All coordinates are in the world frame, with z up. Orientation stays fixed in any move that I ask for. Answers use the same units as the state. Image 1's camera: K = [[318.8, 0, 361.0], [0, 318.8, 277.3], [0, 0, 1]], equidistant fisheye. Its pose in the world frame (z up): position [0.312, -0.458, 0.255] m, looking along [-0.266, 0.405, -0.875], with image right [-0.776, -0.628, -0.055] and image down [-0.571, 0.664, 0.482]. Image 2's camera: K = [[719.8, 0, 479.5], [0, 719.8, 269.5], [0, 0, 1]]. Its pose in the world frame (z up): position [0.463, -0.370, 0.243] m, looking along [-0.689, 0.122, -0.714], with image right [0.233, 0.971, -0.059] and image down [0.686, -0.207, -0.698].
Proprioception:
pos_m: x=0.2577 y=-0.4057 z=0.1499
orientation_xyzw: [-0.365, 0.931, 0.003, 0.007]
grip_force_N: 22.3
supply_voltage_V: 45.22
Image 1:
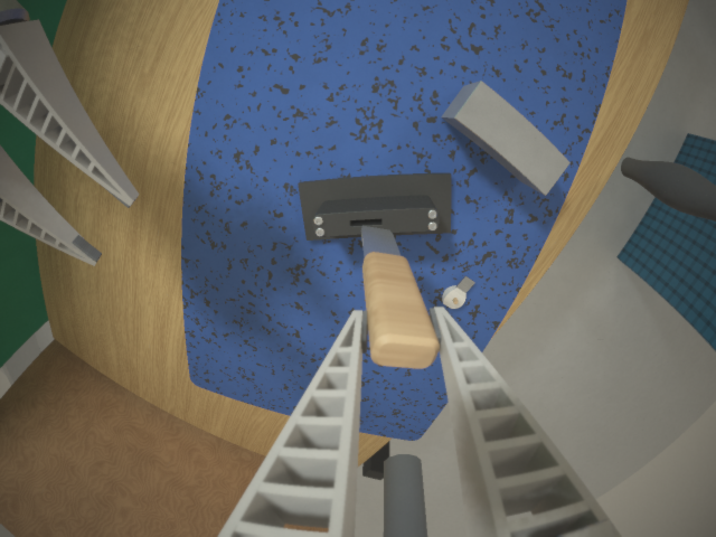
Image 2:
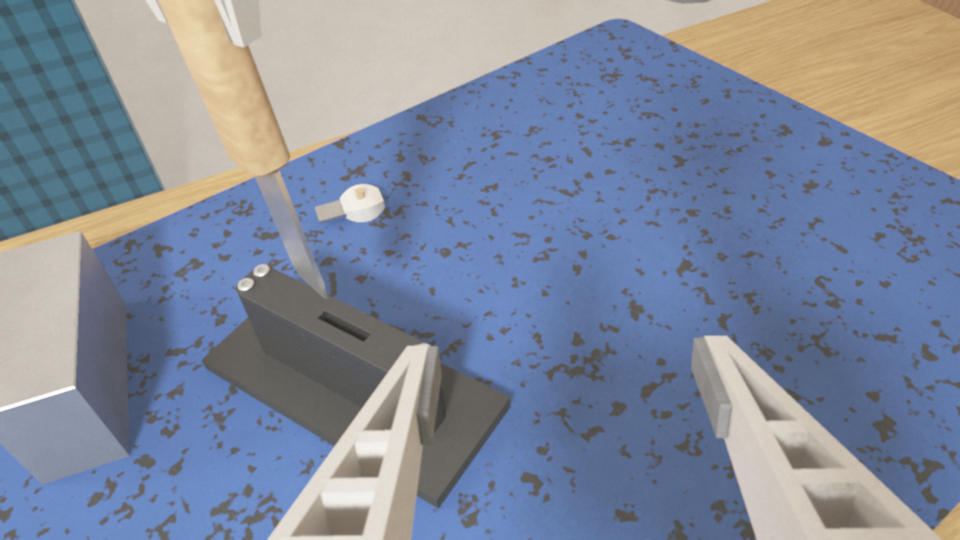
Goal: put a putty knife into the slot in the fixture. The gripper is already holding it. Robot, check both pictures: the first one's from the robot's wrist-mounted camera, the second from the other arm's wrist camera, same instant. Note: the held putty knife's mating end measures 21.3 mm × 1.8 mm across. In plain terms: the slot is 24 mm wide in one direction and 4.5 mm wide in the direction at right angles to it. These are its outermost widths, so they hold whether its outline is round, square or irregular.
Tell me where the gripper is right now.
x=0.2577 y=-0.4057 z=0.1499
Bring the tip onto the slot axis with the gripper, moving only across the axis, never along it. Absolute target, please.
x=0.2617 y=-0.3986 z=0.1499
